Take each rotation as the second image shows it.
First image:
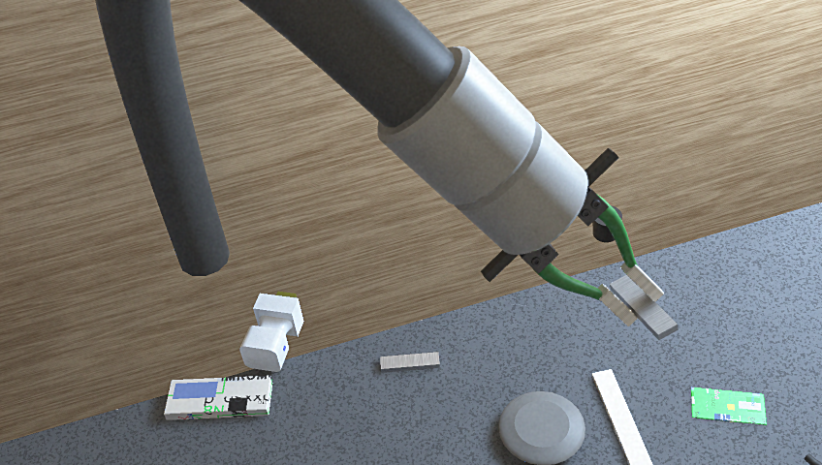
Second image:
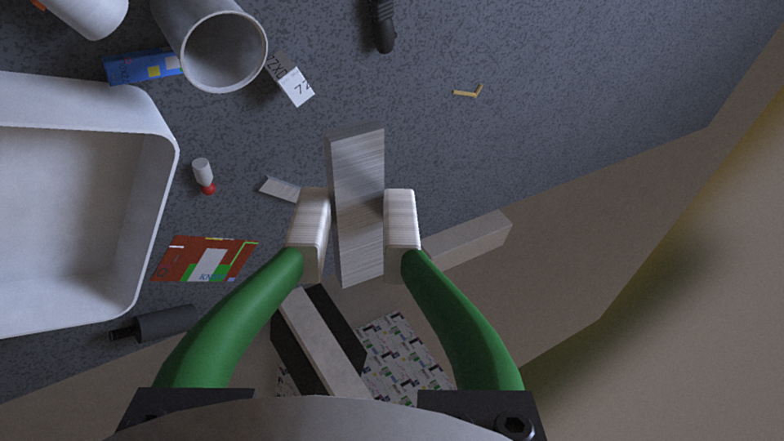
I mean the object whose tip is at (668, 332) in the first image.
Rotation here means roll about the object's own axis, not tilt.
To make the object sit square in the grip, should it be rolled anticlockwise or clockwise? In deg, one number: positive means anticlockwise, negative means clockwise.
-25.4
